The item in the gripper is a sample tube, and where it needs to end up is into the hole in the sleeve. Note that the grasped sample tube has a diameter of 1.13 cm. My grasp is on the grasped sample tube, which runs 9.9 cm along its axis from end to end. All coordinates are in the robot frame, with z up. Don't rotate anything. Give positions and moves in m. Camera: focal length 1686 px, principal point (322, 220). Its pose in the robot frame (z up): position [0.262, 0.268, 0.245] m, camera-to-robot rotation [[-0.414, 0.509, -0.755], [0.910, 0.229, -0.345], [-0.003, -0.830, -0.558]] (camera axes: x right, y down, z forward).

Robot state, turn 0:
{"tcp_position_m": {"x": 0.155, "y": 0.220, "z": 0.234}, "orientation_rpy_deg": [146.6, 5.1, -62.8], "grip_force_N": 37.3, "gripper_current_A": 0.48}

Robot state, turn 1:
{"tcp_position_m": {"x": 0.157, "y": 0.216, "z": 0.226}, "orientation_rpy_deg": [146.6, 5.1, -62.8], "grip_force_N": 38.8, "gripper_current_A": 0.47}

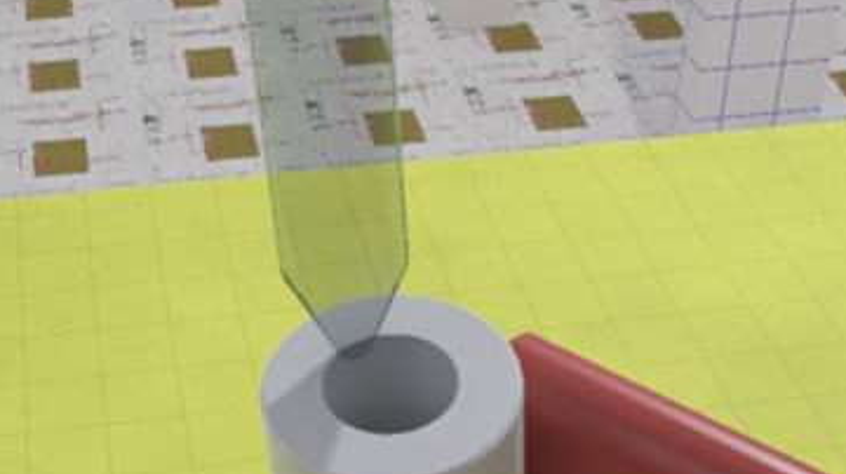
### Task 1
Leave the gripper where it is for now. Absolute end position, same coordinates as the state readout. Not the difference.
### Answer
{"x": 0.157, "y": 0.216, "z": 0.226}
